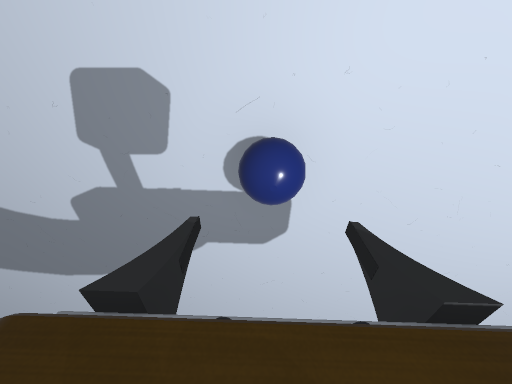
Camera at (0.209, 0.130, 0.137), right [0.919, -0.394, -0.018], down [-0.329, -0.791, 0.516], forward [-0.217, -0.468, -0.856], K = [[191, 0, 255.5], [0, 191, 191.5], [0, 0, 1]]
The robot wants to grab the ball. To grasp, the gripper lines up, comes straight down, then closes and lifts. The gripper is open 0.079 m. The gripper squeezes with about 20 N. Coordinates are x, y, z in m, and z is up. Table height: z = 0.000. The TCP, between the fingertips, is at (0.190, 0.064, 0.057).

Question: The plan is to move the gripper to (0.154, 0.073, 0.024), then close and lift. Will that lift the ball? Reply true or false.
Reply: false

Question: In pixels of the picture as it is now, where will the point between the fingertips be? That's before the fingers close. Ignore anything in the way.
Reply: (218, 198)
